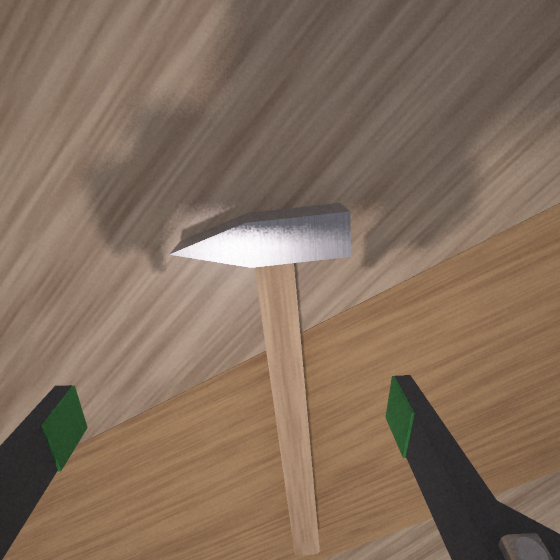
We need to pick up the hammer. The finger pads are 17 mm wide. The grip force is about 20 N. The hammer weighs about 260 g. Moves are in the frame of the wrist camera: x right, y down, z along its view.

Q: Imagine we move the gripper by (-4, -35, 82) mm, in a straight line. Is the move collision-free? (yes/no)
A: no
